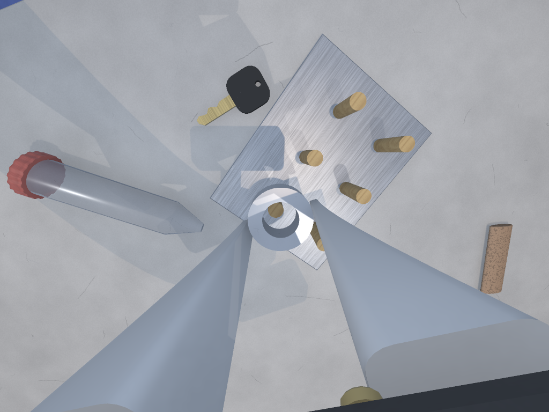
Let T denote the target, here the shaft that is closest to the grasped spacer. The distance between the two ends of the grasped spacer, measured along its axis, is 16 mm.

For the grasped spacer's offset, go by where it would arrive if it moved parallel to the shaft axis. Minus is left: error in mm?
2.0 mm
